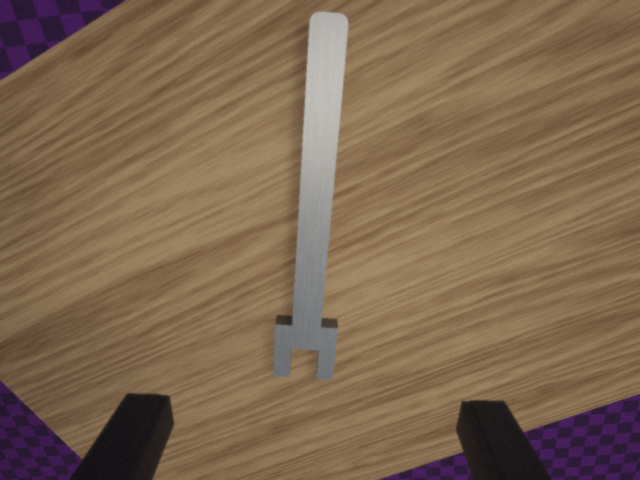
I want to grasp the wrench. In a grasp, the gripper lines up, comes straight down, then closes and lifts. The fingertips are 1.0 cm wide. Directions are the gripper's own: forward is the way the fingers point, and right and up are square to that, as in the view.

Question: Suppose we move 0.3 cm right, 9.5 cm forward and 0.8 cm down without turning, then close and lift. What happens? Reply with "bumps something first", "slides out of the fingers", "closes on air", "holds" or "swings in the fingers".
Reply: holds

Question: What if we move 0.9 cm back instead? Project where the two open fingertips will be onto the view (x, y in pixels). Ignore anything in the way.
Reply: (159, 440) and (469, 446)

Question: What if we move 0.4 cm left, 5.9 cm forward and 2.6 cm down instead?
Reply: (217, 342) and (393, 345)
